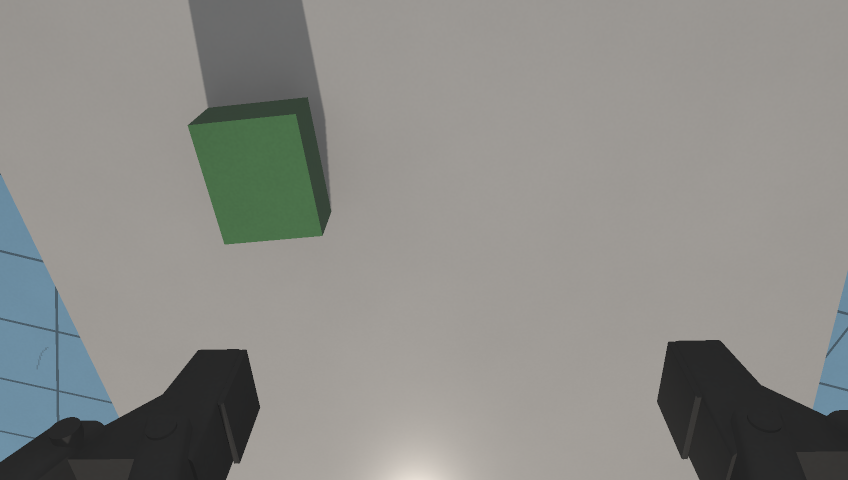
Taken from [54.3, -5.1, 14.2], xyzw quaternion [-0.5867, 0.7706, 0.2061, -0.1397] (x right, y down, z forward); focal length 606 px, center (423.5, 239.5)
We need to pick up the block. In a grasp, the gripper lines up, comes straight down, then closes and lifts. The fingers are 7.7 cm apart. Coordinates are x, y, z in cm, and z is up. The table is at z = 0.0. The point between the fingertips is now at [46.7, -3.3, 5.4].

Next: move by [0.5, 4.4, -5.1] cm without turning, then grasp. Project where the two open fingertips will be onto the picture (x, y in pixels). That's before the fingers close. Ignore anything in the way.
[148, 269] and [430, 262]

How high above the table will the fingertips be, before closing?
0.3 cm

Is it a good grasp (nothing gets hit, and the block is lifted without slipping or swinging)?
No.

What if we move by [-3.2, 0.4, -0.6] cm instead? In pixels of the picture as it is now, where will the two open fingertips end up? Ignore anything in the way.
[302, 466] and [647, 463]
